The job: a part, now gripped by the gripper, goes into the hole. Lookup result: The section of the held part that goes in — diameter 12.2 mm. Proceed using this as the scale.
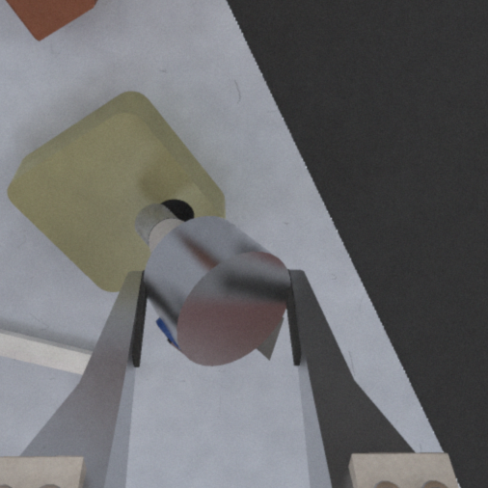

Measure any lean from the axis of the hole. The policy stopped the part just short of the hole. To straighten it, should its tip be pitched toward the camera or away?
Its tip should be pitched toward the camera.

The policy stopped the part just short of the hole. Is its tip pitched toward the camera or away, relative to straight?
Its tip is pitched away from the camera.

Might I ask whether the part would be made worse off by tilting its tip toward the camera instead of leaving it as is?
No

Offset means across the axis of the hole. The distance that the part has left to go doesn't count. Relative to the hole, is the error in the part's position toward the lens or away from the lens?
Toward the lens

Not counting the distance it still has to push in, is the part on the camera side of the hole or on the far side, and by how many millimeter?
On the camera side, 3 mm.

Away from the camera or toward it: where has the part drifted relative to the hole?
Toward it

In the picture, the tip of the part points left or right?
left

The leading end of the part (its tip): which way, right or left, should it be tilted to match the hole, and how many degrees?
Right, 29°

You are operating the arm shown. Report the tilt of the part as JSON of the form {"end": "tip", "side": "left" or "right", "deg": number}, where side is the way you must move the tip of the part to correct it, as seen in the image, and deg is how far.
{"end": "tip", "side": "right", "deg": 29}

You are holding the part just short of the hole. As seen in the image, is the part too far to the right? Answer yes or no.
No

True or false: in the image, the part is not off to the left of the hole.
False
